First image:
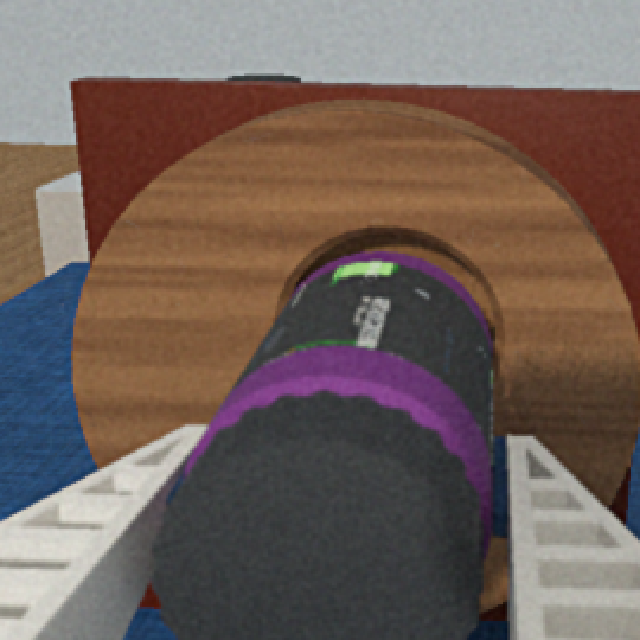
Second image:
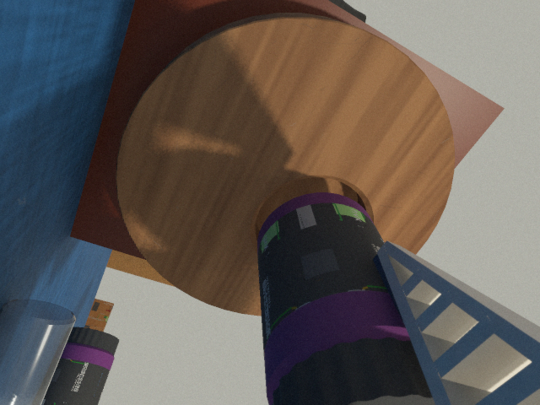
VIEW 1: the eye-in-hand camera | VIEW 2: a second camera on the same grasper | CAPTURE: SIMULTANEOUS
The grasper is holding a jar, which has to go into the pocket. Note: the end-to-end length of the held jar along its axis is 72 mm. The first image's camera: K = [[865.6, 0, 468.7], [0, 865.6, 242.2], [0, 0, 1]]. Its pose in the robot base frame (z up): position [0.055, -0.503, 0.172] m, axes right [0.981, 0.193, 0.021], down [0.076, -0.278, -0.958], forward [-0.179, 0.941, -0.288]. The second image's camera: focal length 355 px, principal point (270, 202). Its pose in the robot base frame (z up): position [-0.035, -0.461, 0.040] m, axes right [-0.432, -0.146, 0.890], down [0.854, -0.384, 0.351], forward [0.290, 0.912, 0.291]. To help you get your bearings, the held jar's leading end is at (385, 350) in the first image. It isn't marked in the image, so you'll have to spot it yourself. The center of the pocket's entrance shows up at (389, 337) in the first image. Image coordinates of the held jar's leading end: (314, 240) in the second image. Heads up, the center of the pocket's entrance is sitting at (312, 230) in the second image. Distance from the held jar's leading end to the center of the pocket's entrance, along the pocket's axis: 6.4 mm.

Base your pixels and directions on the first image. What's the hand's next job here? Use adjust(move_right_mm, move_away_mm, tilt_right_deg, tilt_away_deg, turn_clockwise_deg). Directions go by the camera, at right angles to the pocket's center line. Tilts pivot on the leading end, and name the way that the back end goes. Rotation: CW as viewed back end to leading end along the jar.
adjust(0.0, -0.3, 0, 0, 0)
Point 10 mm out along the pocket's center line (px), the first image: (383, 357)
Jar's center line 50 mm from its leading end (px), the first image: (344, 488)
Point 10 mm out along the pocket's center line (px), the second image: (317, 246)
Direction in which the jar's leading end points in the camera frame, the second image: [-0.07, -0.52, 0.85]
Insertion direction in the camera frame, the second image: [-0.07, -0.52, 0.85]
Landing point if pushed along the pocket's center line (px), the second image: (311, 230)
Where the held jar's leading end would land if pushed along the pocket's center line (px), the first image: (388, 338)
